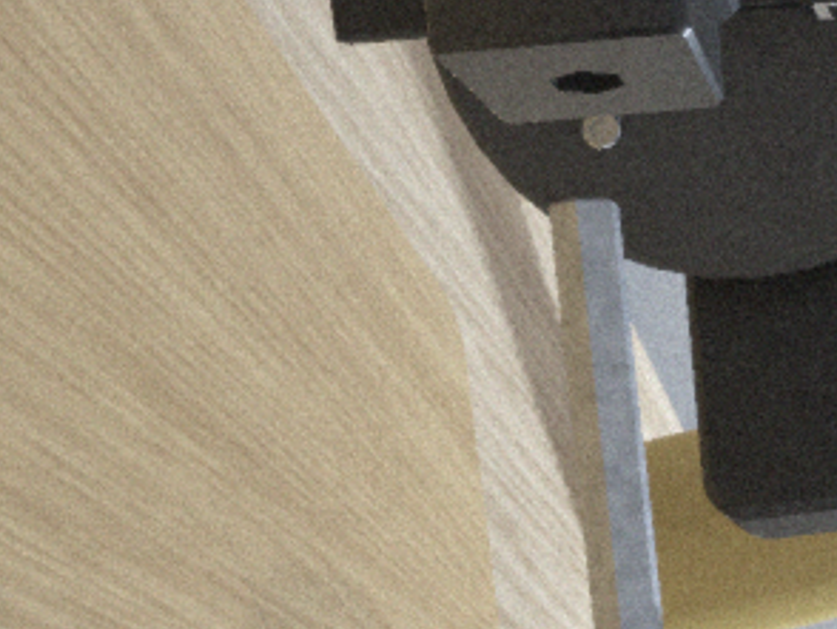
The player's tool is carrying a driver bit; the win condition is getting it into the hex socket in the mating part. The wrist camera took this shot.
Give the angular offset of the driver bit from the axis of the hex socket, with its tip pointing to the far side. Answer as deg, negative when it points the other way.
-3
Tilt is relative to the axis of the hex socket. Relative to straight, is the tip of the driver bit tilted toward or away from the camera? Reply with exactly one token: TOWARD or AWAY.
TOWARD
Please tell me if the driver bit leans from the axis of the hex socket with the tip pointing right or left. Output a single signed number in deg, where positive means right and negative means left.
-2
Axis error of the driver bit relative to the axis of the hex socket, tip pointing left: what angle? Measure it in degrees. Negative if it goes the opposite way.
2
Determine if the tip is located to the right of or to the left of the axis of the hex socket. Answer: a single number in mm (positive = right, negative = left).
-0.8
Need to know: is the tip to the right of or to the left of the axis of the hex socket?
left
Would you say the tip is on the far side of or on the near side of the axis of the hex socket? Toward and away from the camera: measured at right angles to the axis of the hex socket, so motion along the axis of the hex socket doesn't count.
near side
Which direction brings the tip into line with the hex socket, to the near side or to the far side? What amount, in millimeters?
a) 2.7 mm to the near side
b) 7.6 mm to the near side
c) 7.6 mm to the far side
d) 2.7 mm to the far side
d
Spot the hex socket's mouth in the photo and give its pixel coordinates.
(587, 82)
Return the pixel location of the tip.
(583, 202)
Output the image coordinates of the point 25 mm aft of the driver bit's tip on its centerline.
(626, 606)
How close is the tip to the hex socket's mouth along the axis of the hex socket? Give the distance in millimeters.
8.3 mm
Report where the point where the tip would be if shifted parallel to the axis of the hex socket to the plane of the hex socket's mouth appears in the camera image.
(574, 69)
